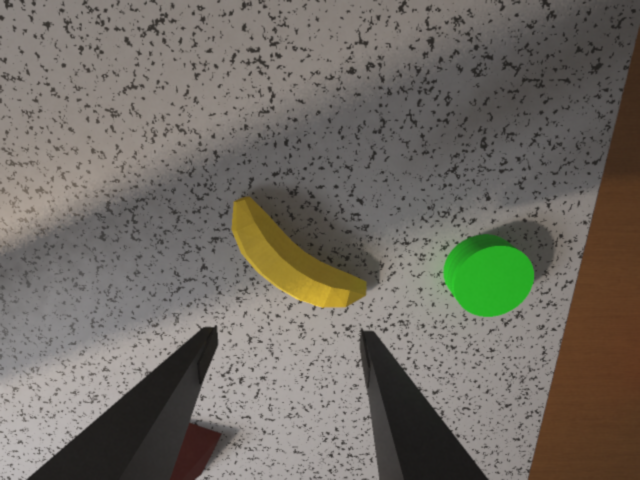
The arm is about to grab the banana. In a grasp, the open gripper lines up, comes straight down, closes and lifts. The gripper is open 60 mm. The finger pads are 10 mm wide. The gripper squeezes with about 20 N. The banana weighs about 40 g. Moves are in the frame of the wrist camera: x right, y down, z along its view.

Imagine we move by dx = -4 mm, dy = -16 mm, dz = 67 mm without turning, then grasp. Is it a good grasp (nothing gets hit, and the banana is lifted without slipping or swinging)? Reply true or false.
false

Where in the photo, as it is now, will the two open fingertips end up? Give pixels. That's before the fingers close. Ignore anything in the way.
(241, 279) and (341, 282)

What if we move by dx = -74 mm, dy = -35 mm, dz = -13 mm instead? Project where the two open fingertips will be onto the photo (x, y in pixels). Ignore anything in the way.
(17, 253) and (173, 257)

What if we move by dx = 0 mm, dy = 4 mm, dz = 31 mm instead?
(235, 327) and (353, 329)

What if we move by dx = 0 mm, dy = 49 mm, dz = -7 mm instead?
(213, 460) and (361, 463)

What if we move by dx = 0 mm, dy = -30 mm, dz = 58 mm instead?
(245, 257) and (349, 260)
